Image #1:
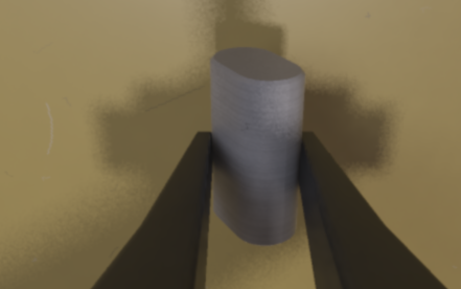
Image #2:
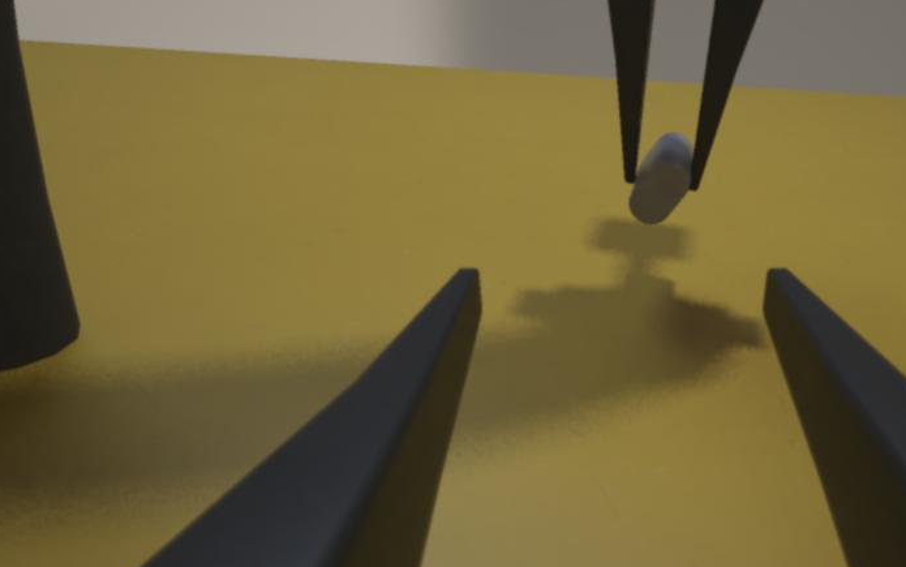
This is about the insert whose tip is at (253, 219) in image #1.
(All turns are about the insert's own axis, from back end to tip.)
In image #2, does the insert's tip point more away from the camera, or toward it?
toward

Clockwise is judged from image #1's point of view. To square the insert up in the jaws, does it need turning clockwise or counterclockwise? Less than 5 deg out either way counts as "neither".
clockwise

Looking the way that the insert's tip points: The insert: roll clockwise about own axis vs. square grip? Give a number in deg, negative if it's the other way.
-31

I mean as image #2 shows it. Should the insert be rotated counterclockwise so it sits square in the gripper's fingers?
yes
